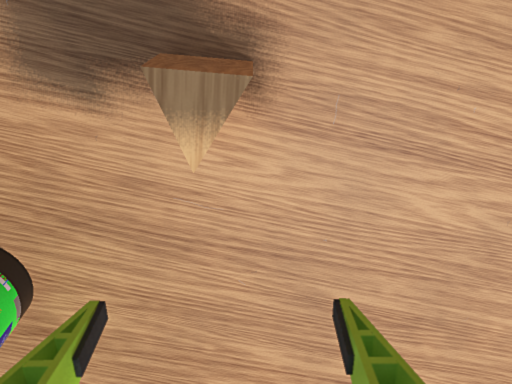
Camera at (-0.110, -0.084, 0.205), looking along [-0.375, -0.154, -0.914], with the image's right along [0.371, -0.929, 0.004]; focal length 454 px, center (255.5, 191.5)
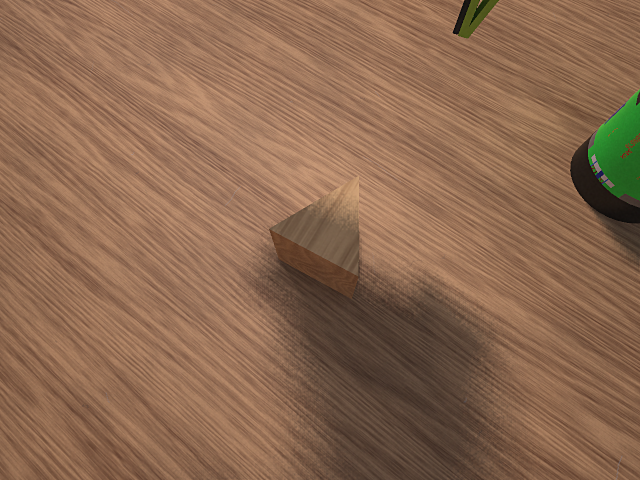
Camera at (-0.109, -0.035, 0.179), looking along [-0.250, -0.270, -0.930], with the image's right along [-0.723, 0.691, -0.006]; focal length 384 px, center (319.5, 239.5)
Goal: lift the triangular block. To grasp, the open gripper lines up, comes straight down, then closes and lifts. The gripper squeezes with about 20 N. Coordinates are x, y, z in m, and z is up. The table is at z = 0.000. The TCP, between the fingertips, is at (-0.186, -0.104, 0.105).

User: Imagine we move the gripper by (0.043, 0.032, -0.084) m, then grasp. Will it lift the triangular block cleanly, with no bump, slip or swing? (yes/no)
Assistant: yes

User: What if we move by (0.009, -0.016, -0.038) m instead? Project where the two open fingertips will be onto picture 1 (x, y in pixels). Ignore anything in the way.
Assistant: (192, 234) and (368, 233)
